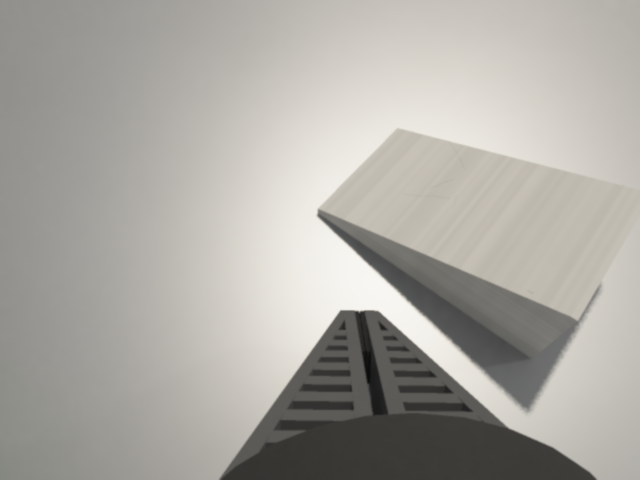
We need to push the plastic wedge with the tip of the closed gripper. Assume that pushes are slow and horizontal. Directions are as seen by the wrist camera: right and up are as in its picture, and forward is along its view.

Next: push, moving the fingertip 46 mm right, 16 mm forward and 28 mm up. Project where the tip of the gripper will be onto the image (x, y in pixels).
(488, 236)

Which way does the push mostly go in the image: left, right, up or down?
right

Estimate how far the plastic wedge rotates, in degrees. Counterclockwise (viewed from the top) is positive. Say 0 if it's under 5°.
0
